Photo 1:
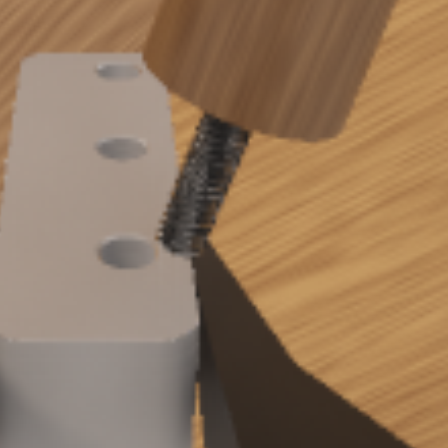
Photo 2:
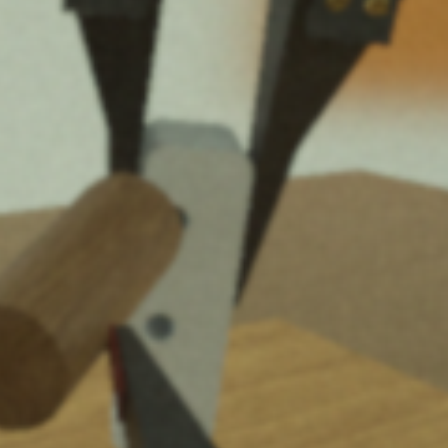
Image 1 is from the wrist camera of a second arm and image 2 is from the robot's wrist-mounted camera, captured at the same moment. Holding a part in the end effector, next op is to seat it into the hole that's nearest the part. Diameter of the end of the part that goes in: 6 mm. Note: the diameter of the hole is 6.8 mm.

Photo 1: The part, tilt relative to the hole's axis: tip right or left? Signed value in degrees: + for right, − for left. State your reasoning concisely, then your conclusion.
Tip at (178, 243)
20 mm back along its center line: (240, 90)
If it were straight, that would be at (183, 83)
The difference has a component of 57.7 px right
At about 9.42 px/mm, that's 57.7 / 9.42 = 6.1 mm
Its back end leans asin(6.1 / 20) = 18° that way, so its tip points left
So: -18
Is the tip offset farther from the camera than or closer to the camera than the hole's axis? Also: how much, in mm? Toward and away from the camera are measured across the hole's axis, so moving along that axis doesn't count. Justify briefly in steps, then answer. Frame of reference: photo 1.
Photo 1: tip at (178, 243), hole at (127, 250)
Photo 2: tip at (153, 198), hole at (173, 221)
Let g be the gap along the axis, d the offset away from photo 1's camera, and s the offset to the right in photo 1
s ≈ 5.9 mm
In photo 1 it looks 0.9 mm out along the axis: 0.84 g + 0.55 d - 0.01 s = 0.9
In photo 2 it looks -5.7 mm out along the axis: 0.34 g + 0.87 d - 0.35 s = -5.7
Solving: g = 5.2 mm, d = -6.2 mm
So: 6.2 mm closer
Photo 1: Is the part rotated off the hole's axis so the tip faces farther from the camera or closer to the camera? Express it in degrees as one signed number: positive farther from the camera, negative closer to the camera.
-3
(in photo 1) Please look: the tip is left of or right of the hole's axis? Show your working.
Tip at (178, 243), hole at (127, 250)
Gap along the axis ≈ 5.2 mm
Pushed straight in, it lands at (176, 282)
Its miss has a component of 50.2 px right
Scale that way ≈ 8.51 px/mm
Offset = 50.2 / 8.51 = 5.9 mm
So: Right
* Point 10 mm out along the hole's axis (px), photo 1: (128, 178)
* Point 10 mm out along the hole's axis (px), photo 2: (176, 237)
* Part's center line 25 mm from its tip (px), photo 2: (119, 236)
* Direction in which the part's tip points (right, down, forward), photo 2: [0.32, -0.25, 0.91]
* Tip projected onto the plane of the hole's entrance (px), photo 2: (152, 190)
